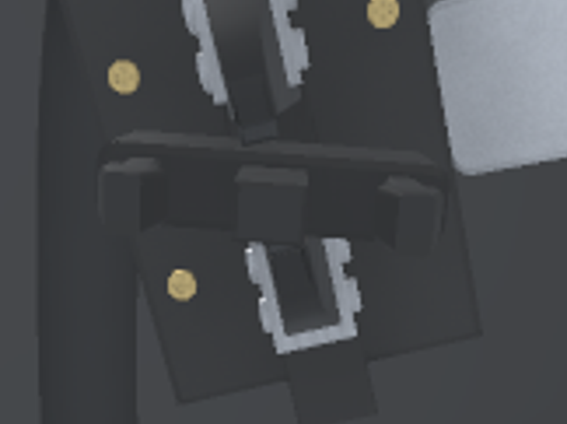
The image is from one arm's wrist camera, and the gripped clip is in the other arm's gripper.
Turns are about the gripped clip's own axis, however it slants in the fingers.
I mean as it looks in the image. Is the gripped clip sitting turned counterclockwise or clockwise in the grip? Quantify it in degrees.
Clockwise, 17 degrees
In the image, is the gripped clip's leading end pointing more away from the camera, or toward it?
Toward
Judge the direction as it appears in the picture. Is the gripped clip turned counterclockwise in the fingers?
No
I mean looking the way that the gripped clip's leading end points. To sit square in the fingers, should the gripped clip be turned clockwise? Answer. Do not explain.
Yes
